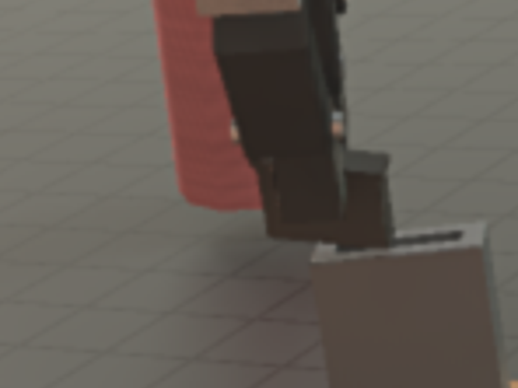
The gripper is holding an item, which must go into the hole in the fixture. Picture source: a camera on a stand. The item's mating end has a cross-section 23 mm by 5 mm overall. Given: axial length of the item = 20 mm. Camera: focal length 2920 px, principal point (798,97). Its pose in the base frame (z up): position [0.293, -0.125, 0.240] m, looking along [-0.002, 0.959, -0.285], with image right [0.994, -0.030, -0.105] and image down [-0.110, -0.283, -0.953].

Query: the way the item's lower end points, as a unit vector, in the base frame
[-0.07, 0.41, -0.91]
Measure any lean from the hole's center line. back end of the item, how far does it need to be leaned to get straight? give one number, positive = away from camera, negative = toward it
+25°
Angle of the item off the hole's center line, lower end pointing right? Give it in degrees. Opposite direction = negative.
0
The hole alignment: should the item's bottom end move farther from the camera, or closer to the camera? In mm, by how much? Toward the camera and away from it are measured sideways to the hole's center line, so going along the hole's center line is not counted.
Farther, 1.4 mm
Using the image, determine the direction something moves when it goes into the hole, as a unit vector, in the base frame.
[0.00, 0.00, -1.00]
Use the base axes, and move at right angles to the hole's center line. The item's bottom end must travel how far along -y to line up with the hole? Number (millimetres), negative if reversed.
-3.3
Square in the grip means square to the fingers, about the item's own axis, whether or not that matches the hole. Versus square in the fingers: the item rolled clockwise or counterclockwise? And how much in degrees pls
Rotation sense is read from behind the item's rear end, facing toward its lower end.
Clockwise, 14 degrees
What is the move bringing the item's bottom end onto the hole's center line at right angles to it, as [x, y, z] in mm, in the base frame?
[11.5, 3.3, 0.0]
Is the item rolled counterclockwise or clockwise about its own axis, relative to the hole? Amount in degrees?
Clockwise, 12 degrees
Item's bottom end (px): (331,236)
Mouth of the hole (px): (398,242)
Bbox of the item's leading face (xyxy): [266, 220, 396, 251]
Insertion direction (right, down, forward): [0.11, 0.95, 0.28]
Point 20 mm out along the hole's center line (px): (383,139)
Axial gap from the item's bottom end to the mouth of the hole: 3.7 mm
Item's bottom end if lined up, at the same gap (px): (396,223)
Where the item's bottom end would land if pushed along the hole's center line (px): (334,254)
